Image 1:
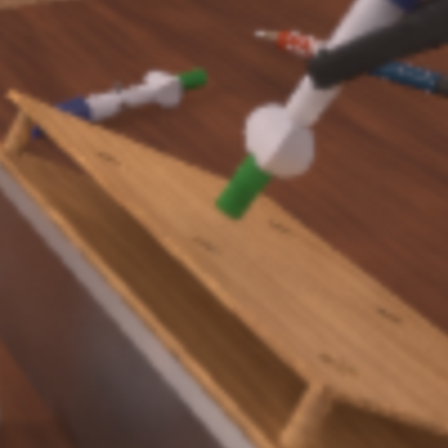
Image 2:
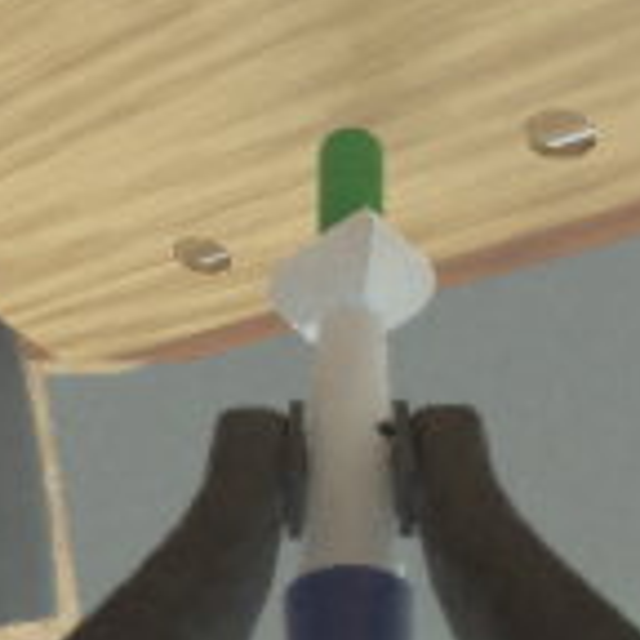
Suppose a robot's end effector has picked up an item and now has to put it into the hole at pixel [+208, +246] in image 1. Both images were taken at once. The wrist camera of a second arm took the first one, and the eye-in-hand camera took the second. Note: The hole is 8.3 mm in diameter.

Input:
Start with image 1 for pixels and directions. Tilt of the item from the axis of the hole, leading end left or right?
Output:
left

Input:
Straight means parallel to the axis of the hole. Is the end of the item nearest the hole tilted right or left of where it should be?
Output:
left

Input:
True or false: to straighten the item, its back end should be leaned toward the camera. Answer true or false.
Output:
false

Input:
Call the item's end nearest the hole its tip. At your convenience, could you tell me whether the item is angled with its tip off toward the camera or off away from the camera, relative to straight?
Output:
Away

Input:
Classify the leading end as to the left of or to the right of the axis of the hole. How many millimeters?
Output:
right, 0.1 mm

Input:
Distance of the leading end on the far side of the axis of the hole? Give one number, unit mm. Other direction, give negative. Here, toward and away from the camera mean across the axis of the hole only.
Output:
22.5

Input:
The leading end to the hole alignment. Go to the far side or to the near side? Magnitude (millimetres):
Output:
near side, 22.5 mm
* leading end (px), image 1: [227, 210]
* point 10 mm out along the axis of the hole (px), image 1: [229, 205]
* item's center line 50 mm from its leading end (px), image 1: [361, 31]
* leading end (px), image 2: [351, 151]
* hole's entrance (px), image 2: [558, 134]
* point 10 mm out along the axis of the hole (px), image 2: [547, 206]
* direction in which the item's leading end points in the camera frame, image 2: [0.01, -0.81, 0.59]
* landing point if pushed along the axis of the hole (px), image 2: [359, 114]
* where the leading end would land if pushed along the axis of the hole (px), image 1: [216, 231]
